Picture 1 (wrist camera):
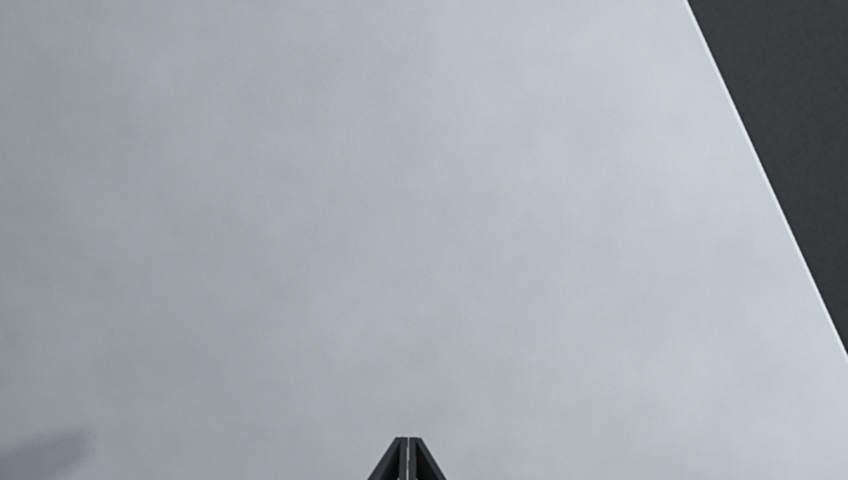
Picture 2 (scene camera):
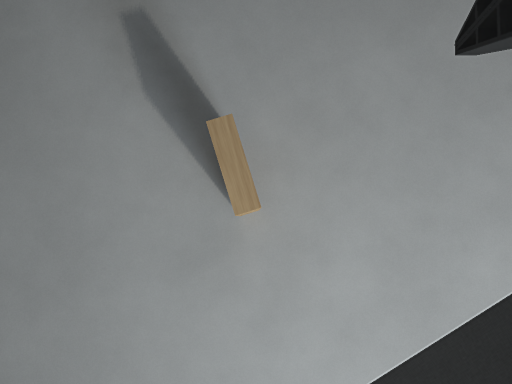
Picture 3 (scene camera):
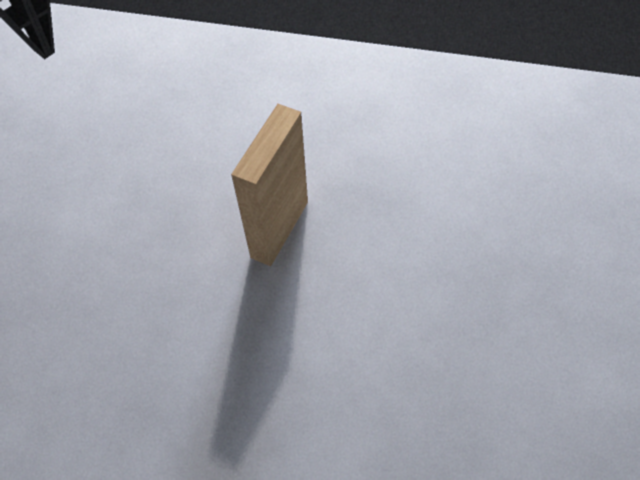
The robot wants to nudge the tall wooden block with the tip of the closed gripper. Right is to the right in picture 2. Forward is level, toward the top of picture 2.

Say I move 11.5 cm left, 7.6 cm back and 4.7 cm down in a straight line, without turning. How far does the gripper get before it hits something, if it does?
About 11.0 cm
